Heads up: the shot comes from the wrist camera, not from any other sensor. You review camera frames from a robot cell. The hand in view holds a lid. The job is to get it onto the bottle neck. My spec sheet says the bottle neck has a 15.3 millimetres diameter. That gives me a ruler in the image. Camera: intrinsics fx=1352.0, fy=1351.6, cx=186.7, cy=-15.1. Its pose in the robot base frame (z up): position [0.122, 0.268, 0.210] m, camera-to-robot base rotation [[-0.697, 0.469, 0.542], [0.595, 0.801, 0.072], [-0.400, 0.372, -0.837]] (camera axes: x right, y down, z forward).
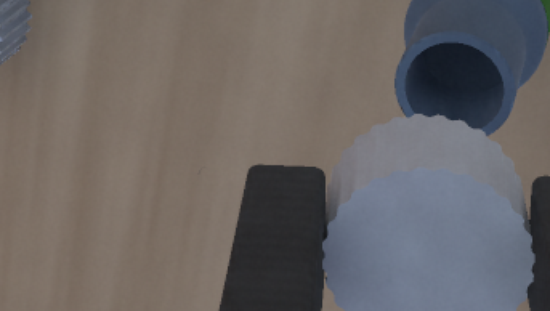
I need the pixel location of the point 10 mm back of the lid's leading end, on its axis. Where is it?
(426, 247)

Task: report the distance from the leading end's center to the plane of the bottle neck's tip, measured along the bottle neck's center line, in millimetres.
22

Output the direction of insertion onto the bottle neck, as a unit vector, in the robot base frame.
[0.13, 0.01, -0.99]

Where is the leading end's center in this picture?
(424, 202)

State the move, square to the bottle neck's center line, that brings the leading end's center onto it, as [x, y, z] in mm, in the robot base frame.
[-3.4, -4.1, -0.5]

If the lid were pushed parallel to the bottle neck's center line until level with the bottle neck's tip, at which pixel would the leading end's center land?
(450, 127)

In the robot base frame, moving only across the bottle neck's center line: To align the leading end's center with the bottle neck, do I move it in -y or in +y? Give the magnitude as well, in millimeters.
4 mm -y

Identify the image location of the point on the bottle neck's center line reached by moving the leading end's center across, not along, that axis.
(427, 159)

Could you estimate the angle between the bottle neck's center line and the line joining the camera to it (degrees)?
23

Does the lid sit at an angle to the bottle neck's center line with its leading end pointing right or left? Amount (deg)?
10° left

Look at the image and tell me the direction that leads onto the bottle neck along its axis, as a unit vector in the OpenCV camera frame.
[0.31, -0.29, 0.90]

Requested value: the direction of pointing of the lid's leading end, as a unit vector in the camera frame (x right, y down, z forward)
[0.14, -0.34, 0.93]

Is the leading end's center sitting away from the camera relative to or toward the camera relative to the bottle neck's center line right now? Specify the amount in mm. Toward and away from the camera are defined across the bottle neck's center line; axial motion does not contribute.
5 mm away

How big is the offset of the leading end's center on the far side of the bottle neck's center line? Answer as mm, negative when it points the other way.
5
